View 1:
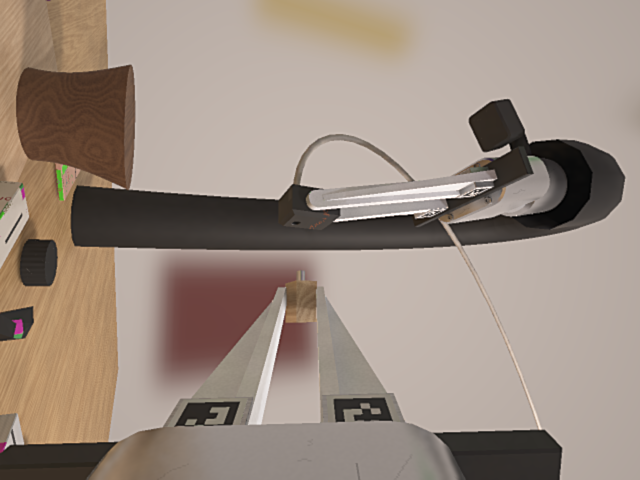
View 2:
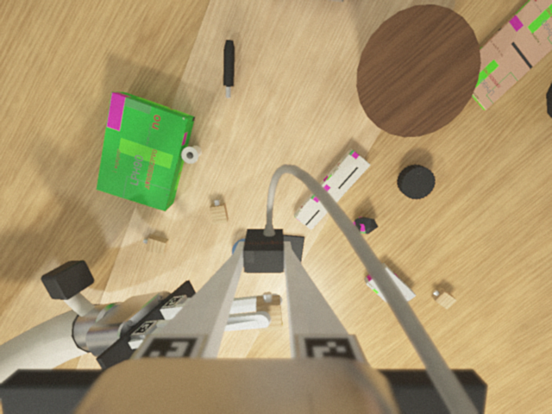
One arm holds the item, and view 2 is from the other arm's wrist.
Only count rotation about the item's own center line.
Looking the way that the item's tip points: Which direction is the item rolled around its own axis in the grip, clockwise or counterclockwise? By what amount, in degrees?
Clockwise, 24 degrees
